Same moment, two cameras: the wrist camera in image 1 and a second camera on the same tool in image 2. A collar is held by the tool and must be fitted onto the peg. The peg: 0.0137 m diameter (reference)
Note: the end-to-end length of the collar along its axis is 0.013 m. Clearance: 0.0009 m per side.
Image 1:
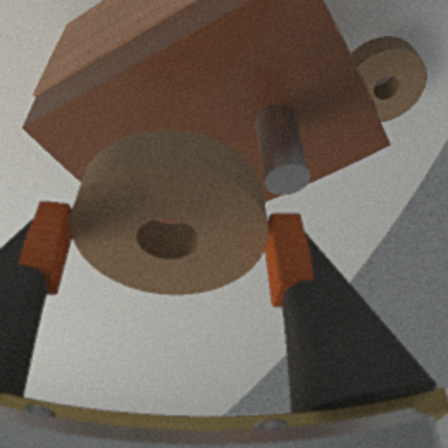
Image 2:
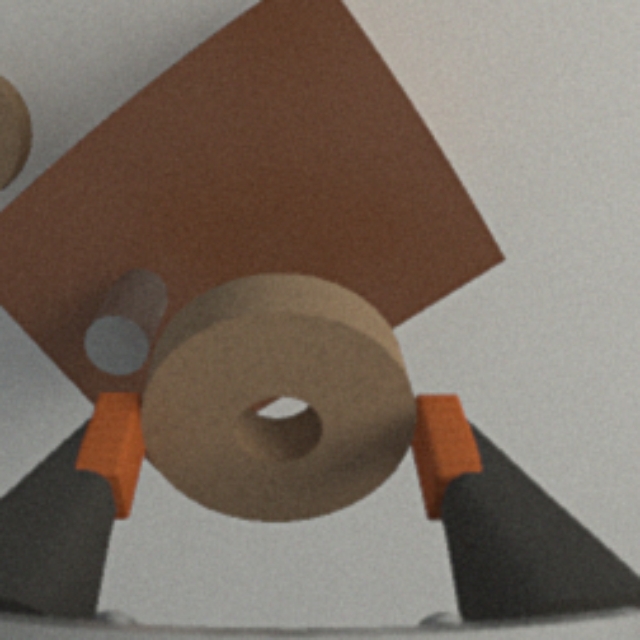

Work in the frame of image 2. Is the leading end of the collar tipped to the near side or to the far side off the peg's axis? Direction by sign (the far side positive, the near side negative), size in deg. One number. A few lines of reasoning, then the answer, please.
Leading end at (277, 386)
10 mm back along its center line: (278, 421)
If it were straight, that would be at (277, 415)
The difference has a component of 5.5 px to the far side
At about 4.81 px/mm, that's 5.5 / 4.81 = 1.1 mm
Its back end leans asin(1.1 / 10) = 6° that way, so its leading end points to the near side
Answer: -6
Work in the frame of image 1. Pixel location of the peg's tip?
(287, 180)
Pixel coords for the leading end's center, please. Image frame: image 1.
(171, 204)
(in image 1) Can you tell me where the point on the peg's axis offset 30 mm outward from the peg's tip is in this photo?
(303, 267)
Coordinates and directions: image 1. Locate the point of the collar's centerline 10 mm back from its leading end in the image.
(168, 231)
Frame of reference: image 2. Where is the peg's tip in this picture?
(116, 345)
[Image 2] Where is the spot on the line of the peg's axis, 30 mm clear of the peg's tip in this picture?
(79, 426)
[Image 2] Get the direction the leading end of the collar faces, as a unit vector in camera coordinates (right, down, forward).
[-0.02, -0.61, 0.79]
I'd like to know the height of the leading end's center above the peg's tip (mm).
11.9 mm
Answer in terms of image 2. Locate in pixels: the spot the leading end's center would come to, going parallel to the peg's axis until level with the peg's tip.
(277, 357)
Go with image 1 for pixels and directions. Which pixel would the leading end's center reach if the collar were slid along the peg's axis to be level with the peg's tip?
(173, 171)
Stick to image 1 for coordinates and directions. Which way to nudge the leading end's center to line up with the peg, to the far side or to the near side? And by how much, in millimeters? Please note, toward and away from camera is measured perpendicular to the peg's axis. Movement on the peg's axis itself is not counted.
far side, 8.1 mm
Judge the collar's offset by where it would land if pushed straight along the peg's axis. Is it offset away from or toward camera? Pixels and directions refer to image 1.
Toward
